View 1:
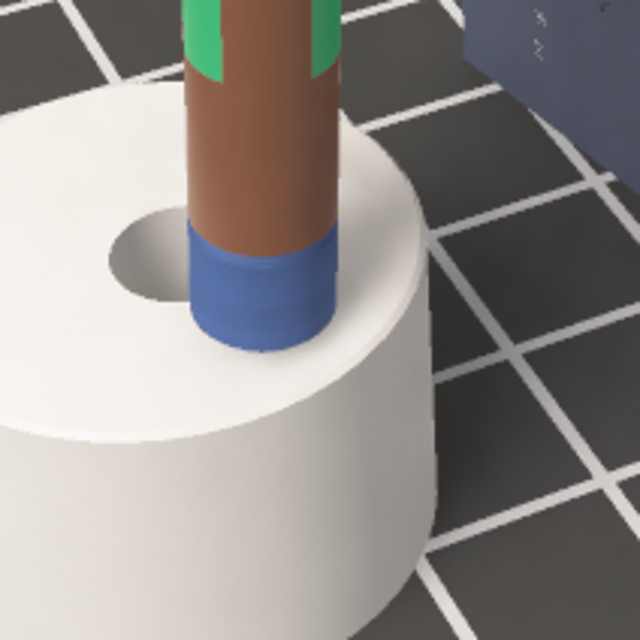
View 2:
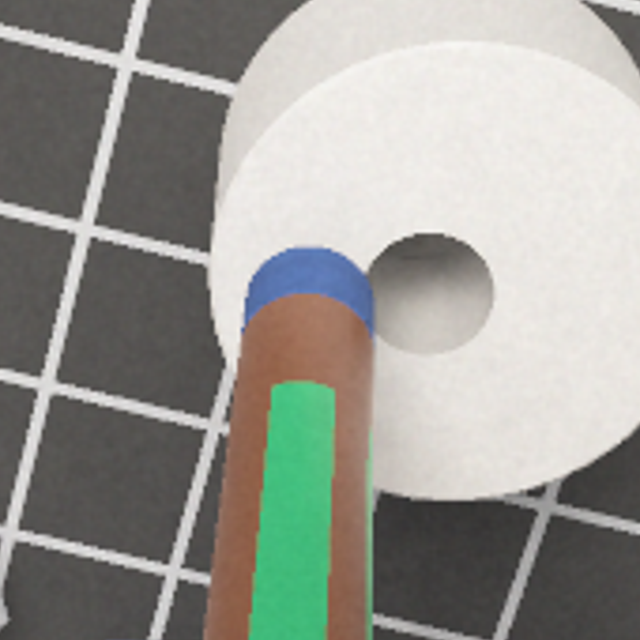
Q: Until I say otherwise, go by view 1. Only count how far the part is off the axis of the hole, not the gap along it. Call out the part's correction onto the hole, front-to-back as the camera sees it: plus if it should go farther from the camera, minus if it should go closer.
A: +7.8 mm
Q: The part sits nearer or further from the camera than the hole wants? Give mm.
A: Nearer, 7.8 mm.
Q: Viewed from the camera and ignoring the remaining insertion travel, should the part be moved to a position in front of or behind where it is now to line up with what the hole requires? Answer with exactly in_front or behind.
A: behind
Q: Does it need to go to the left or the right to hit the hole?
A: left
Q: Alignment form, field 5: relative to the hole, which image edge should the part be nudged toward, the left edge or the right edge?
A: Left edge
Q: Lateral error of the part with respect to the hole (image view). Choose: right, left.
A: Right
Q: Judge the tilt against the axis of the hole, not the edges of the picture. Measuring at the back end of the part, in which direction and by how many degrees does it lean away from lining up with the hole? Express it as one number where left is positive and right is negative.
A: -4°
